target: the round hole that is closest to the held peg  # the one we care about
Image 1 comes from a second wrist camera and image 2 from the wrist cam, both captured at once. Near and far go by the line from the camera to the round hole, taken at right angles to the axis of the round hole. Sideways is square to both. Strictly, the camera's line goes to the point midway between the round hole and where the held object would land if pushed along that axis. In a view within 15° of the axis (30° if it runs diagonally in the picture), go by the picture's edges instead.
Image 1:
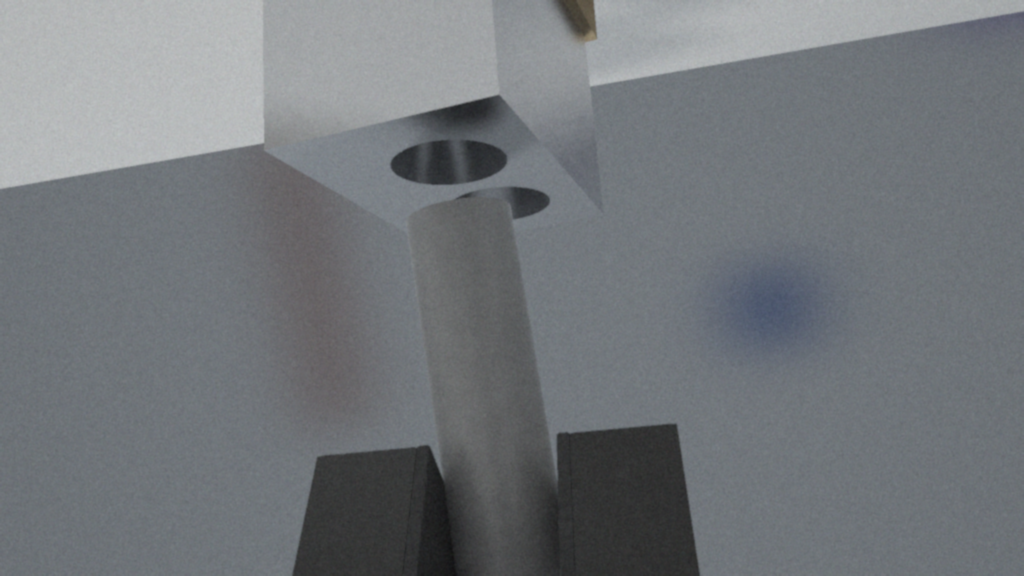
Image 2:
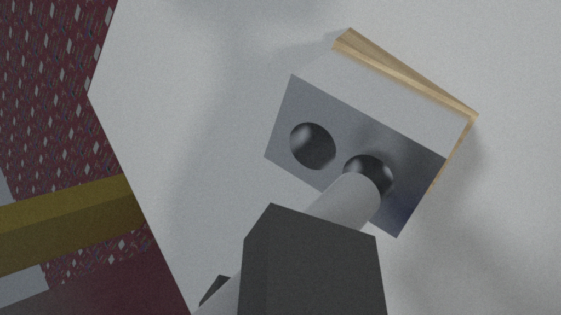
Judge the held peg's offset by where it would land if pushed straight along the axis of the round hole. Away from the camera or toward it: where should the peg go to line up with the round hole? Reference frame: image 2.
Toward it

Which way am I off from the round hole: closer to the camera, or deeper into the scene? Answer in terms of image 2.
Deeper into the scene.

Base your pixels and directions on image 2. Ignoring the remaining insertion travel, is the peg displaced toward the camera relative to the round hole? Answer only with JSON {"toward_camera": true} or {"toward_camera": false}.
{"toward_camera": false}

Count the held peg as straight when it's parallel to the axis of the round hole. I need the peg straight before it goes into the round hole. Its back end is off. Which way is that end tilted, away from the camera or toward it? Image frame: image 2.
Away from the camera.

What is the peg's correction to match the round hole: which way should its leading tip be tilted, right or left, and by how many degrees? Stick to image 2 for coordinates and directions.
Left, 3 degrees

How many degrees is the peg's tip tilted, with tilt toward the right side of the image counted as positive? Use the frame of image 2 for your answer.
3°

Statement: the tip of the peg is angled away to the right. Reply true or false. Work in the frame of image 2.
true
